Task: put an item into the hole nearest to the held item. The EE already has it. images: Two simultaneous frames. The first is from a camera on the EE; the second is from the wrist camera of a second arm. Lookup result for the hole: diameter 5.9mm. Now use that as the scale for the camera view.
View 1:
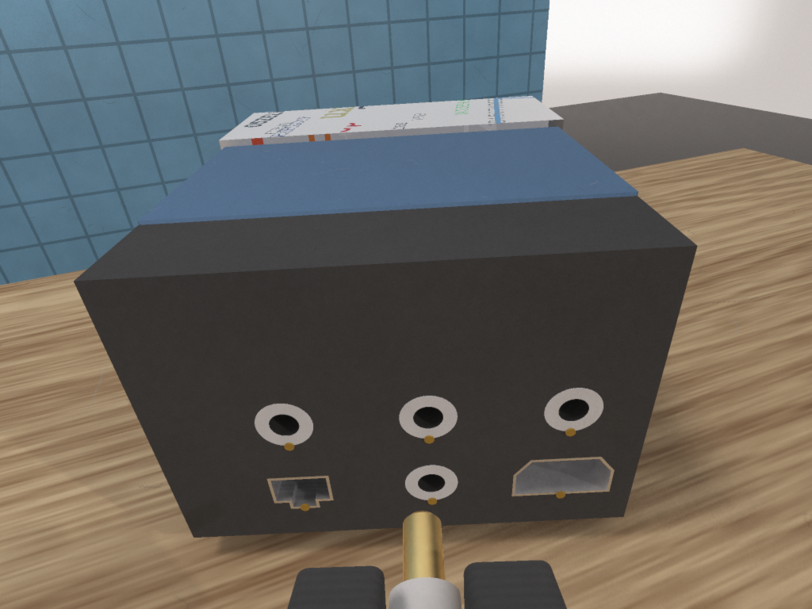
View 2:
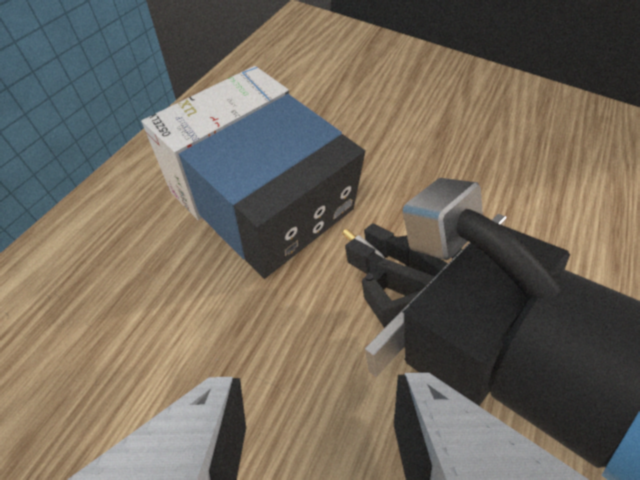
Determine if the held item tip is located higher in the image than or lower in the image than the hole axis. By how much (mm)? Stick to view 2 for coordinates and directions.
1.1 mm higher
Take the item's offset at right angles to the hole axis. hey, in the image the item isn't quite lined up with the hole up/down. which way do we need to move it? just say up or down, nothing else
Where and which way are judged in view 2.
down
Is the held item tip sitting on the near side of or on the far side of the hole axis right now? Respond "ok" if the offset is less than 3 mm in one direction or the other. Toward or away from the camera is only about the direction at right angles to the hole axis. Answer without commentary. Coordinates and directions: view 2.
near side
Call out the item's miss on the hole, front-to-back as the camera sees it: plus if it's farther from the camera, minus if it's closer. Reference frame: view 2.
-5.9 mm
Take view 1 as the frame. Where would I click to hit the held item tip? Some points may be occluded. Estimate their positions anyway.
[421, 519]
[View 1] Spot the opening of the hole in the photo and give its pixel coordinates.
[428, 417]
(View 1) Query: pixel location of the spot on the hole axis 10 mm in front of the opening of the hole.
[430, 458]
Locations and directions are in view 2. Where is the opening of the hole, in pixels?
[319, 212]
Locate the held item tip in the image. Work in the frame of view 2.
[343, 230]
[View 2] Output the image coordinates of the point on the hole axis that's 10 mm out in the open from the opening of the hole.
[329, 220]
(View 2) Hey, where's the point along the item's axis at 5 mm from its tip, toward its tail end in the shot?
[349, 235]
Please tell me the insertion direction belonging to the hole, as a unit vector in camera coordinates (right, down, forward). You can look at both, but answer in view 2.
[-0.70, -0.62, 0.36]
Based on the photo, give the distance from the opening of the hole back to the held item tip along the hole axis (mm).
26.1
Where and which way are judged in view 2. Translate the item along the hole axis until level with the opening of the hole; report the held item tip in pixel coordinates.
[318, 208]
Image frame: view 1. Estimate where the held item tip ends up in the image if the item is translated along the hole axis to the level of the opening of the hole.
[416, 396]
